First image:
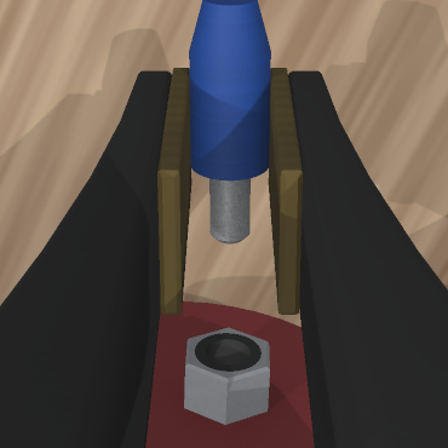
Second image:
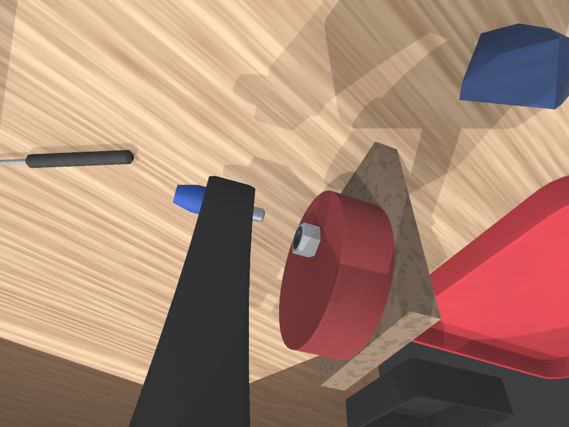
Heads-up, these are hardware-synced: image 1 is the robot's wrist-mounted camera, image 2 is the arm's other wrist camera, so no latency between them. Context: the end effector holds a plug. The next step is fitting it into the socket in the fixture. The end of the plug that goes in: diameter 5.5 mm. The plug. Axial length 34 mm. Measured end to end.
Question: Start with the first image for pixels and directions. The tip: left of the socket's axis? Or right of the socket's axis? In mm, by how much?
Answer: 0 mm
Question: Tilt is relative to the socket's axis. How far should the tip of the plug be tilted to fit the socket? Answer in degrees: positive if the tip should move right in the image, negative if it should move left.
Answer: -2.1°
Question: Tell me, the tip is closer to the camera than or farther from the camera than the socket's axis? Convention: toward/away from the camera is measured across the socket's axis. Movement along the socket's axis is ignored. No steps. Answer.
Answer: farther
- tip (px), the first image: (230, 237)
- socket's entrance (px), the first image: (228, 351)
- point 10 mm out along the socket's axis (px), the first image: (230, 287)
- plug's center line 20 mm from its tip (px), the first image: (230, 101)
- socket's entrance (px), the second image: (297, 237)
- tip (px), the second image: (263, 216)
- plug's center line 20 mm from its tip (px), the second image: (212, 203)
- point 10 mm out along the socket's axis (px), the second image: (273, 230)
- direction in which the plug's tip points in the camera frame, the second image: [0.95, 0.25, 0.21]
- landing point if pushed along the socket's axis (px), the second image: (297, 225)
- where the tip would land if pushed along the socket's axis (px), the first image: (226, 325)
